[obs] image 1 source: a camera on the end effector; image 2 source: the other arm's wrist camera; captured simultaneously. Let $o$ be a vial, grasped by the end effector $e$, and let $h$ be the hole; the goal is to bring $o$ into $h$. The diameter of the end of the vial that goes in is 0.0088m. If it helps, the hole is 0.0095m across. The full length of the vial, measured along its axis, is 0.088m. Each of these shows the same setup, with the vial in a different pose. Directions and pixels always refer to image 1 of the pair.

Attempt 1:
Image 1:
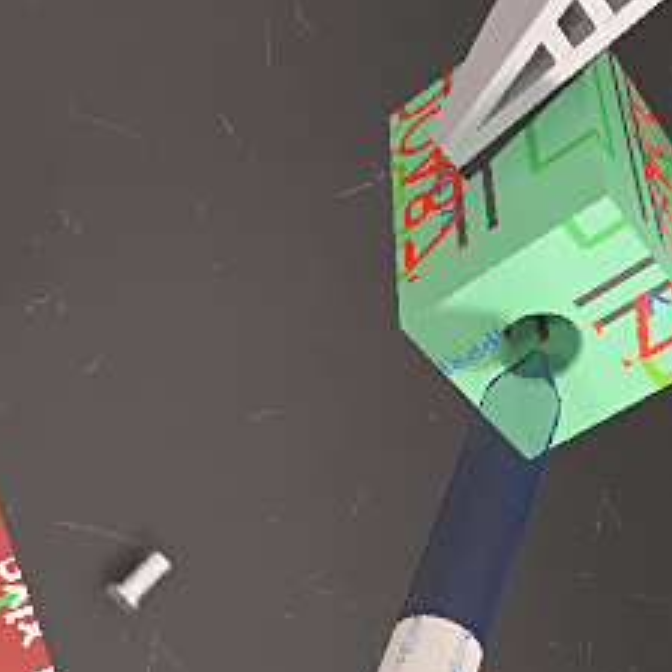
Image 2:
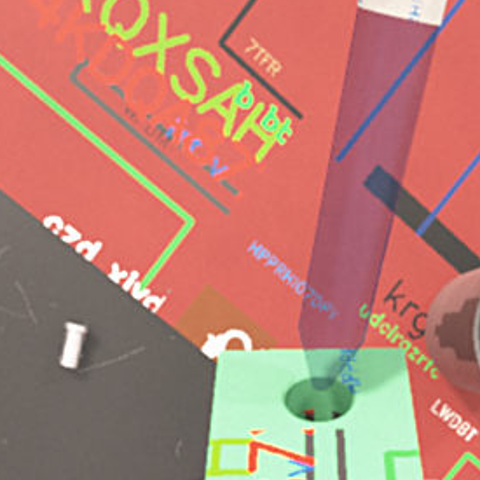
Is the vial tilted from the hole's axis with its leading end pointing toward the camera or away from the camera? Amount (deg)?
4 deg away
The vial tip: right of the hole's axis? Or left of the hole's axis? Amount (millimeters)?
0.1 mm left
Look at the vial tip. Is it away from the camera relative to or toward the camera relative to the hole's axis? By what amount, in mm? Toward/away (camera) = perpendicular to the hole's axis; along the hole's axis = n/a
0.1 mm toward

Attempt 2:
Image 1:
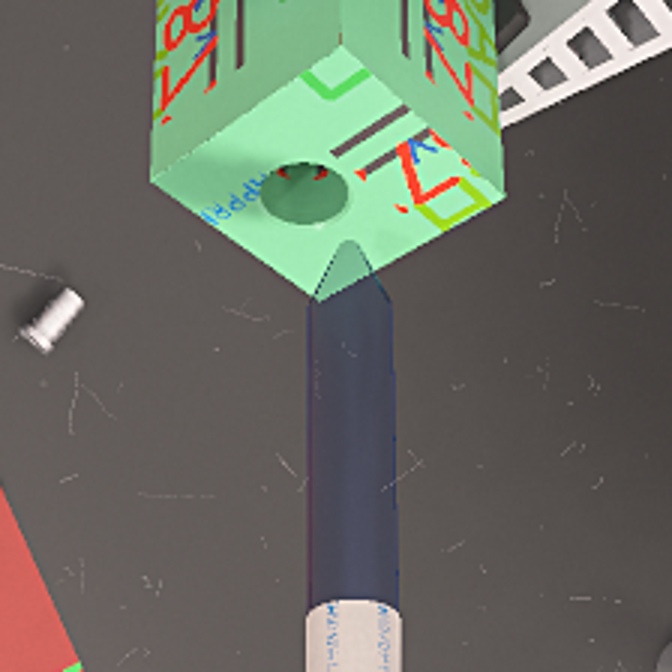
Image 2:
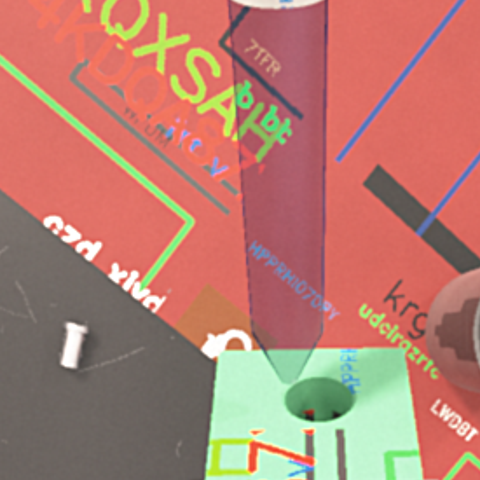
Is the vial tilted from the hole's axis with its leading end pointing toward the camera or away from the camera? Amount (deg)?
1 deg away
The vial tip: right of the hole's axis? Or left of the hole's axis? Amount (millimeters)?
4.8 mm right
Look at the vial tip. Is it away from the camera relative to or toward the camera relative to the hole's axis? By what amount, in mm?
1.0 mm away

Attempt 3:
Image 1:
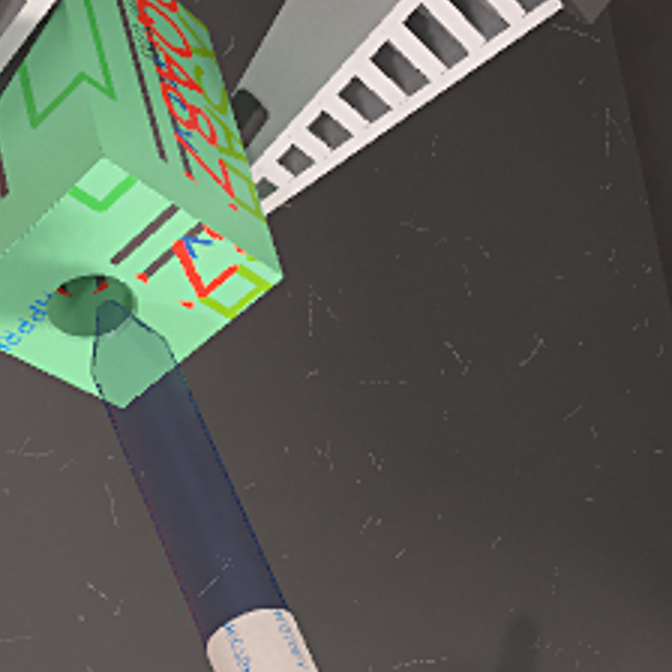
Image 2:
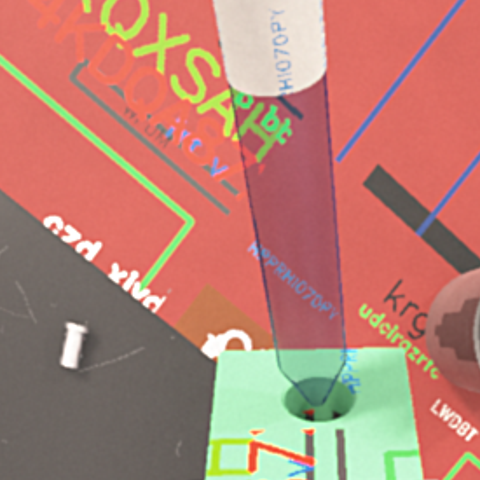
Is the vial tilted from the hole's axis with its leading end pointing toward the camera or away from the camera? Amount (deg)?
1 deg away
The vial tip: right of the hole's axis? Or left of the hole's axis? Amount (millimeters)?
1.8 mm right
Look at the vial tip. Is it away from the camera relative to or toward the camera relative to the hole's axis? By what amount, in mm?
1.1 mm toward
